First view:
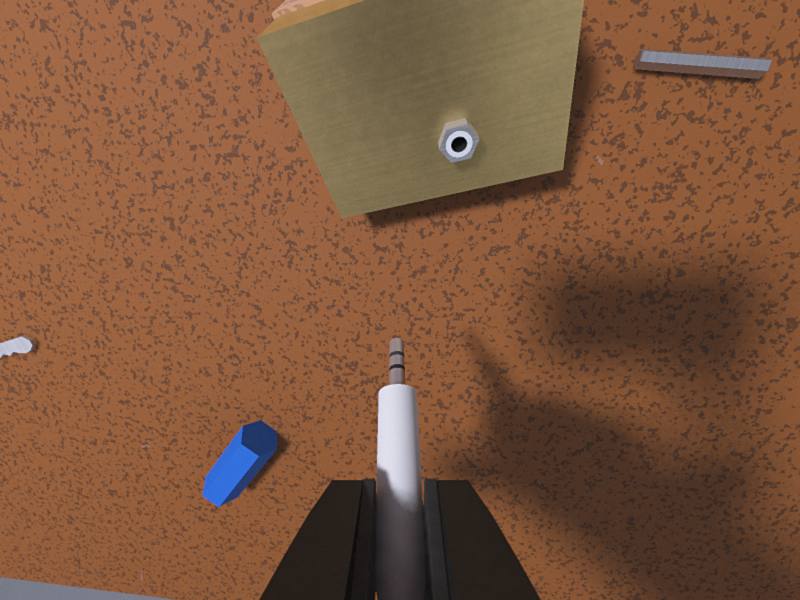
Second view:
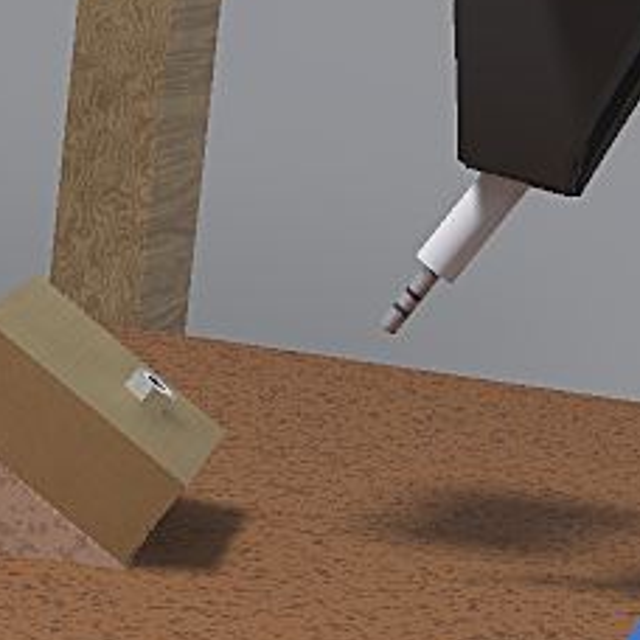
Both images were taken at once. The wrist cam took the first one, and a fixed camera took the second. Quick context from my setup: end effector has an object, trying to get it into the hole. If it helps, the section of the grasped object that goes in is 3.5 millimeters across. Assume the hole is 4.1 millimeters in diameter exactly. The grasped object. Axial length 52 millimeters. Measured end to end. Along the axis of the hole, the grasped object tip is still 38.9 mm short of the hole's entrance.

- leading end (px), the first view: (396, 340)
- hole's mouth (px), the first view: (459, 144)
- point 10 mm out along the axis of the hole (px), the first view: (463, 164)
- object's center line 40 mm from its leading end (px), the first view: (400, 537)
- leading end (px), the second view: (385, 329)
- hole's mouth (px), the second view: (156, 383)
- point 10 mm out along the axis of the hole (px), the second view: (190, 343)
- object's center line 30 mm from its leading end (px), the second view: (489, 200)
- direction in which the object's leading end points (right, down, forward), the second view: [-0.63, 0.77, 0.11]
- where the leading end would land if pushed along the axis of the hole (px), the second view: (248, 490)
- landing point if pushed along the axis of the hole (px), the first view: (397, 238)
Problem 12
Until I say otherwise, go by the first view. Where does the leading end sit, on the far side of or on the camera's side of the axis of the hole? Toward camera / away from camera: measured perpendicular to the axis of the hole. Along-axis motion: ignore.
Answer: far side
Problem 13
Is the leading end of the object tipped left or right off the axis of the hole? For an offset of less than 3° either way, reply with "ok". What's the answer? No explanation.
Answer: ok
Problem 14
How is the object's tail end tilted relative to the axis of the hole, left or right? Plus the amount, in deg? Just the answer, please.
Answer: right, 1°
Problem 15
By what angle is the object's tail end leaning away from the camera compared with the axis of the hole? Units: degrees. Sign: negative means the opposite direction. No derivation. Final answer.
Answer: -2
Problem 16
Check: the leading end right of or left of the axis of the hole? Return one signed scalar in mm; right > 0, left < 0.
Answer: -19
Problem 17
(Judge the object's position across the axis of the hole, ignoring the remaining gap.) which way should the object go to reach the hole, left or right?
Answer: right
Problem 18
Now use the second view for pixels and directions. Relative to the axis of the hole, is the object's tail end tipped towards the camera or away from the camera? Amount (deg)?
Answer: away, 2°
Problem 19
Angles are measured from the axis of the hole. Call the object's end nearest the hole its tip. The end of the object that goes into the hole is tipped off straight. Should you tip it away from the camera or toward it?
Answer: away
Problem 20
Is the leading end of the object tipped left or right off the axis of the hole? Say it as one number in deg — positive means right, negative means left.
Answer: 2
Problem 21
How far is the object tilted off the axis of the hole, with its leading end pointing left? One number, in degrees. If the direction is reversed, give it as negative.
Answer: -2
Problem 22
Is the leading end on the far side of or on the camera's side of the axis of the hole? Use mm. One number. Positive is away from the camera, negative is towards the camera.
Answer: -22
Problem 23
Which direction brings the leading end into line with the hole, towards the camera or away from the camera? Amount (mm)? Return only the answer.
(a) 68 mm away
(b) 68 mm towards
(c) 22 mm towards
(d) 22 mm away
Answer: d
